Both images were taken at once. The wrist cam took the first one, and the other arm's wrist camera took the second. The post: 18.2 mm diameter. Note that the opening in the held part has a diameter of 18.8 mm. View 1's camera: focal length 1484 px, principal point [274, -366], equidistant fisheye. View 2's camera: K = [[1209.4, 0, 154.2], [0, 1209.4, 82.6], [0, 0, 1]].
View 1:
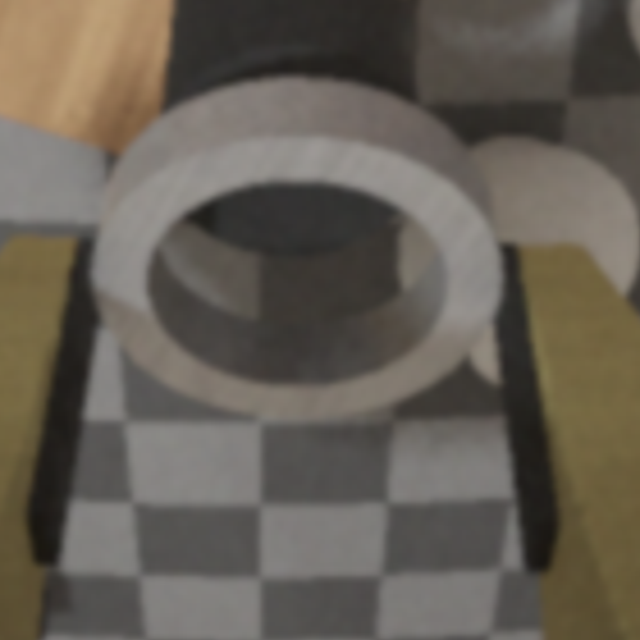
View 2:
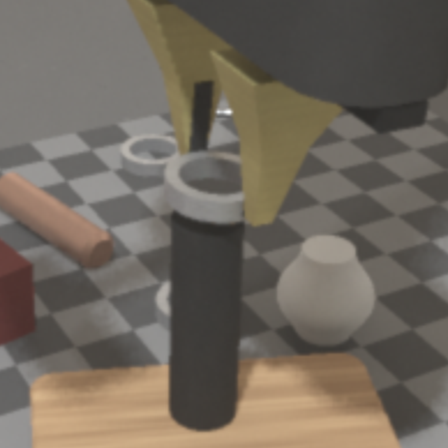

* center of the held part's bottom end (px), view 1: [298, 227]
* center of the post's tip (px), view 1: [291, 156]
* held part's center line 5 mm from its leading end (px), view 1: [297, 280]
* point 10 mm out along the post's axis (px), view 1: [294, 251]
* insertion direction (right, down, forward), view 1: [-0.01, -0.29, 0.96]
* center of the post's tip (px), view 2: [207, 217]
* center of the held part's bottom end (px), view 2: [214, 196]
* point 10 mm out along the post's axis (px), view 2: [208, 182]
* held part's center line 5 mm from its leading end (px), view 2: [216, 178]
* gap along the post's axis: 5.2 mm
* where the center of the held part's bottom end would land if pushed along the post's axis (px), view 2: [214, 215]
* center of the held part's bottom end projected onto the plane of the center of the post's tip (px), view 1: [296, 179]

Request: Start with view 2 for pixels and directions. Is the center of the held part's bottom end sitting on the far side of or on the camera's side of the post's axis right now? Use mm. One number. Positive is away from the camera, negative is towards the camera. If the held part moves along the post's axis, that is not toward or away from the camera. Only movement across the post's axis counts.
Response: 1.3

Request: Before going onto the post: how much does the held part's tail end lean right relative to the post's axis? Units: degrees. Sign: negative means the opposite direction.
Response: 4

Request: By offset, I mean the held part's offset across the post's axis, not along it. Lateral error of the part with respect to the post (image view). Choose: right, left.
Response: Right

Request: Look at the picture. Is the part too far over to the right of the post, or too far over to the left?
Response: right

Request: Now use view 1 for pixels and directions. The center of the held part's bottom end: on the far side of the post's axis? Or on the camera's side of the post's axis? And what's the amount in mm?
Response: far side, 2.0 mm
